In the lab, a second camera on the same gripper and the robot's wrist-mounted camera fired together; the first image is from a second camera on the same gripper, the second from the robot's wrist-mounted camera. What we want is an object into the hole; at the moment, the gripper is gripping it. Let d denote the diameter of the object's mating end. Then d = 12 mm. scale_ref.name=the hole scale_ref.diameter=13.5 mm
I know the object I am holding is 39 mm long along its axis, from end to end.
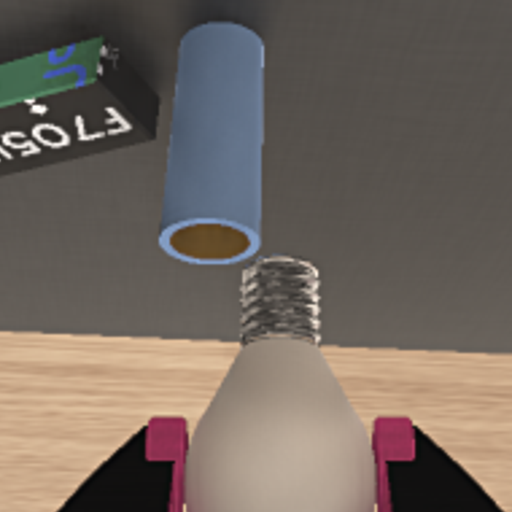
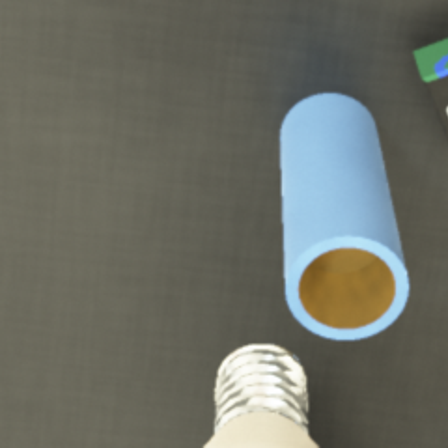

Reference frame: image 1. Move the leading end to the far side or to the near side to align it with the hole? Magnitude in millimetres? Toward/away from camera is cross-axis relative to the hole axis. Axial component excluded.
8.1 mm to the far side

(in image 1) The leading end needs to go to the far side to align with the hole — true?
Yes

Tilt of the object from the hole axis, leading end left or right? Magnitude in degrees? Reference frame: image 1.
0°

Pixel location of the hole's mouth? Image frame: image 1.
(209, 242)

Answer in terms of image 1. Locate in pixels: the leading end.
(280, 270)

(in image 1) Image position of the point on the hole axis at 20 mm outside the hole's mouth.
(201, 372)

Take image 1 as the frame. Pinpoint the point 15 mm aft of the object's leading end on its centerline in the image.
(280, 376)

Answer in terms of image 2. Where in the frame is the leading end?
(261, 377)

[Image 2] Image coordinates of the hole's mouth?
(347, 289)

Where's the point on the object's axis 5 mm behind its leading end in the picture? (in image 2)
(261, 406)

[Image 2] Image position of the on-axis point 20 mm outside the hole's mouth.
(360, 401)

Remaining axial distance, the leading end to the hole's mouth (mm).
8.0 mm

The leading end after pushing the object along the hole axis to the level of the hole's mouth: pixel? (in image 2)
(261, 334)

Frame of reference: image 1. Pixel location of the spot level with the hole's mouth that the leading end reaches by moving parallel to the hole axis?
(280, 221)
